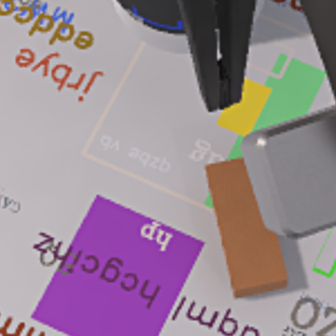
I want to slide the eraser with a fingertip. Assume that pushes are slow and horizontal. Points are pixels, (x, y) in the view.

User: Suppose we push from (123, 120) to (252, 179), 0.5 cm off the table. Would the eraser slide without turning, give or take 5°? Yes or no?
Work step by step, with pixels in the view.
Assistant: In the view, it goes mostly right.
The center of mass is at (245, 226).
The push's line passes above the center of mass.
Pushing right, above the center of mass, turns it clockwise.
Answer: No
